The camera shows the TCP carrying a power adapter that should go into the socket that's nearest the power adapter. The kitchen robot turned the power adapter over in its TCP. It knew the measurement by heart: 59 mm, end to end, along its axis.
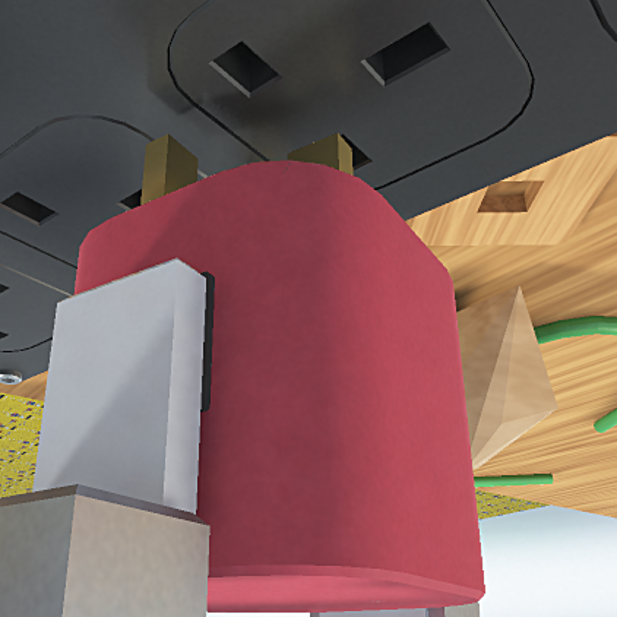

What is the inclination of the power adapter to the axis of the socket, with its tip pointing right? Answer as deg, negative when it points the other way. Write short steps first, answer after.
Tip at (273,167)
50 mm back along its center line: (272,518)
If it were straight, that would be at (280,517)
The difference has a component of 8.6 px left
At about 8.58 px/mm, that's 8.6 / 8.58 = 1.0 mm
Its back end leans asin(1.0 / 50) = 1° that way, so its tip points right
So: 1
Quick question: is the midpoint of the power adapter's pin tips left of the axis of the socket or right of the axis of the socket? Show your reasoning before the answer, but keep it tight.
Tip at (273,167), socket at (355,84)
Gap along the axis ≈ 4.3 mm
Pushed straight in, it lands at (273,142)
Its miss has a component of 84.4 px left
Scale that way ≈ 7.22 px/mm
Offset = 84.4 / 7.22 = 11.7 mm
So: left
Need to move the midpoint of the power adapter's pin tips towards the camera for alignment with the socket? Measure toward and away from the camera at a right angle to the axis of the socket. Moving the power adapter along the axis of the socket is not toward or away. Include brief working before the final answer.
Tip at (273,167), socket at (355,84)
Gap along the axis ≈ 4.3 mm
Pushed straight in, it lands at (273,142)
Its miss has a component of 52.8 px away from the camera
Scale that way ≈ 5.05 px/mm
Offset = 52.8 / 5.05 = 10.5 mm
So: yes
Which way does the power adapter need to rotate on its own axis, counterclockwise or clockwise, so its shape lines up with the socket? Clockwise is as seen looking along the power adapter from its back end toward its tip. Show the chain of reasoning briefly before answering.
Across its tip, its midline runs from (210,192) to (344,138)
Matched to the socket, that would run from (215,196) to (340,133)
So it's rolled about 6° clockwise
So: counterclockwise
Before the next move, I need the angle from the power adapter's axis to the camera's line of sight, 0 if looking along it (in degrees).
53
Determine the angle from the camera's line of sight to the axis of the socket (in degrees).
46
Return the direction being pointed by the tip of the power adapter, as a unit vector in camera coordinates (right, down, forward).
[0.00, -0.92, 0.39]
